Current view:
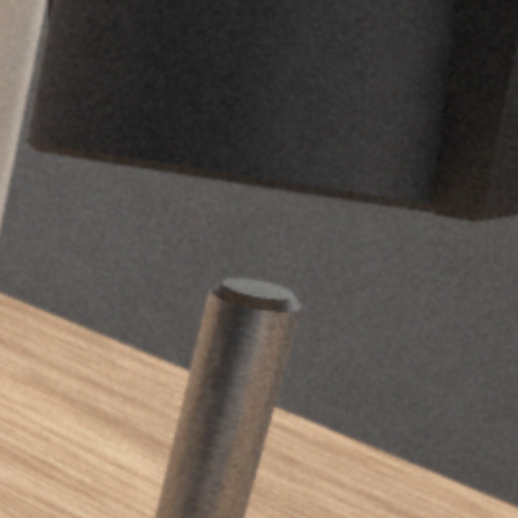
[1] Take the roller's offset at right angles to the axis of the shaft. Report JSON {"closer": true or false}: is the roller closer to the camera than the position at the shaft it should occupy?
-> {"closer": true}

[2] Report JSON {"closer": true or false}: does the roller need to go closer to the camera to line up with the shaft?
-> {"closer": false}

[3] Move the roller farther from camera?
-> Yes

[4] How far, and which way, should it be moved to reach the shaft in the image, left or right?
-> 3 mm right

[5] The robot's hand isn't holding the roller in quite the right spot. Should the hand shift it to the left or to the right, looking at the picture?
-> It should shift it to the right.

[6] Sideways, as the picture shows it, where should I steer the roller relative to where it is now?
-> Further right

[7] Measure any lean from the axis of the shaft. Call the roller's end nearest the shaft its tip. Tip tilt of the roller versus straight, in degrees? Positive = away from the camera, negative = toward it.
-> -9°

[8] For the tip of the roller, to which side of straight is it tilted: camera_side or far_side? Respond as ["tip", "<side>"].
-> ["tip", "camera_side"]

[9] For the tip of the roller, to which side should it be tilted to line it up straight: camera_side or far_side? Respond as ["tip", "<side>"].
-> ["tip", "far_side"]
